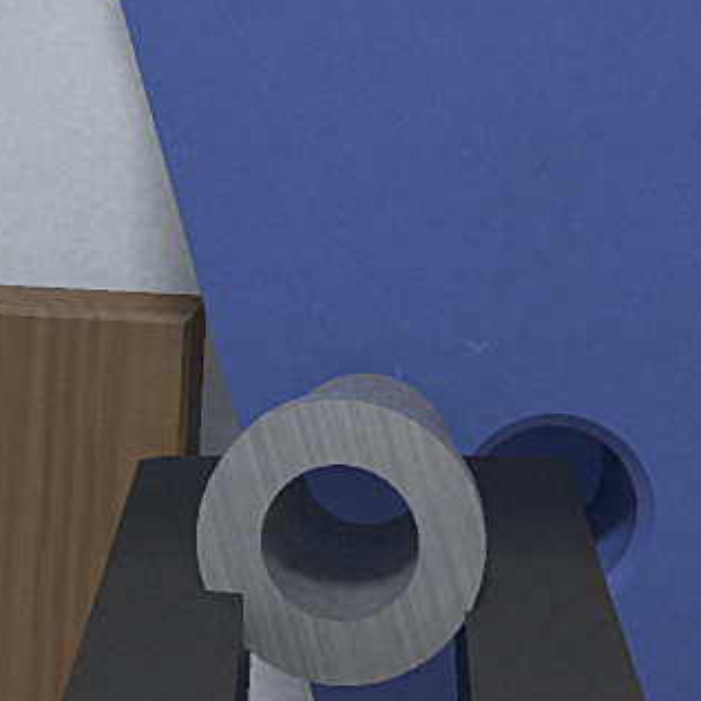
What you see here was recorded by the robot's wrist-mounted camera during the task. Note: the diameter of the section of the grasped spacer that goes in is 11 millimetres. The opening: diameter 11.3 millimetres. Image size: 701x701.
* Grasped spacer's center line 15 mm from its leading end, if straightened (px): (368, 531)
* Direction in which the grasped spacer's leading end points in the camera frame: [0.09, -0.05, 0.99]
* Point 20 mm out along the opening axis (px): (607, 628)
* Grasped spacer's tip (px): (365, 460)
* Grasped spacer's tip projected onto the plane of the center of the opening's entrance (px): (365, 450)
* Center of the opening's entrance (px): (553, 514)
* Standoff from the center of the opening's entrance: 2.5 mm
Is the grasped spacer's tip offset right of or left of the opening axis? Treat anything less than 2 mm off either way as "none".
Left
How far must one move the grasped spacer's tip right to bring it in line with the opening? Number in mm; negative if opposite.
10.6
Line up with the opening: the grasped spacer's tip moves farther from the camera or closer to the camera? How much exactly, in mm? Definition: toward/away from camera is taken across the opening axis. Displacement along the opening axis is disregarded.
Farther, 7.3 mm
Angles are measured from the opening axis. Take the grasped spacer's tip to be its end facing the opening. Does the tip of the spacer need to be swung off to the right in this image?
No.
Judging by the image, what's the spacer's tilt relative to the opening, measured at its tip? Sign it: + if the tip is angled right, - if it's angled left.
4.8°
